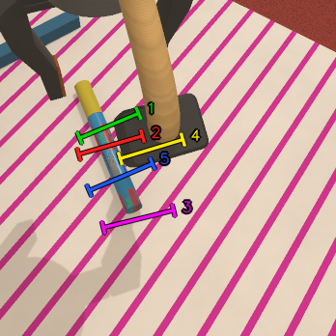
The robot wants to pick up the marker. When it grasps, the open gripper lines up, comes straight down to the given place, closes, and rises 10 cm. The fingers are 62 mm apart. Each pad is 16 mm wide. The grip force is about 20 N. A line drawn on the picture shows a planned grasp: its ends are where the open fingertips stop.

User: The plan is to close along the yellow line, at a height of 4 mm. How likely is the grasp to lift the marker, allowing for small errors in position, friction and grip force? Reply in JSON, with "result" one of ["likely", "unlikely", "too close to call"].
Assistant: {"result": "unlikely"}
